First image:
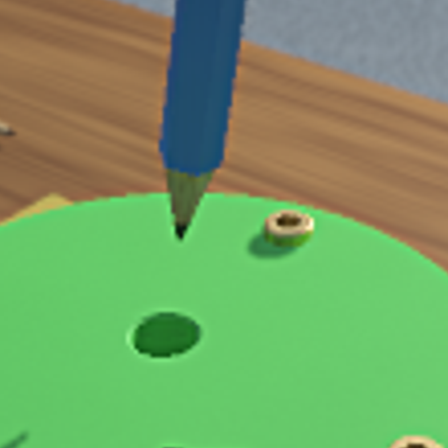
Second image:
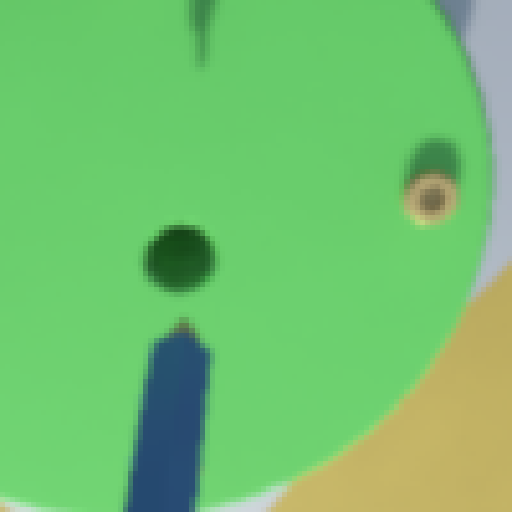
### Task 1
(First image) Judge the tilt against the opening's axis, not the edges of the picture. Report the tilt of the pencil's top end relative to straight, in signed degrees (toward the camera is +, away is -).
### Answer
+3°
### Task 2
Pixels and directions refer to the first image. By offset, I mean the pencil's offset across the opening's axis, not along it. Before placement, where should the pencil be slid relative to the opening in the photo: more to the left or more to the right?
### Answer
It should be slid more to the left.
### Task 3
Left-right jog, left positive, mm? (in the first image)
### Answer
2.5 mm
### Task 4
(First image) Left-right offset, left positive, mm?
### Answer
-2.5 mm
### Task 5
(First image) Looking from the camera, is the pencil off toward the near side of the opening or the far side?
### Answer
Far side
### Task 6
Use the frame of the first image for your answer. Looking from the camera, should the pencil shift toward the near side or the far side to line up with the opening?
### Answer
Near side
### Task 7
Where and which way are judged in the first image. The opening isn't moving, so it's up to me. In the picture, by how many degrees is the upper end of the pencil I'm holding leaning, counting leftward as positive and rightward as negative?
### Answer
-9°
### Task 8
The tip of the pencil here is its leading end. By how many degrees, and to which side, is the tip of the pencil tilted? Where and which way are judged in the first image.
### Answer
9° to the left
